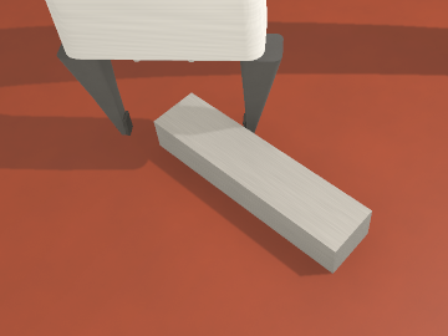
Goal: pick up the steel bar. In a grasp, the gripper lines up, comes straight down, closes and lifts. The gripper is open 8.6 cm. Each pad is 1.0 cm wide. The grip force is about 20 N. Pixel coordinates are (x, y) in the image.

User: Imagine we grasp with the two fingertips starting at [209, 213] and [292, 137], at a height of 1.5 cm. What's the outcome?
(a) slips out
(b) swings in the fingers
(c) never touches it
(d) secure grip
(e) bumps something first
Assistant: d
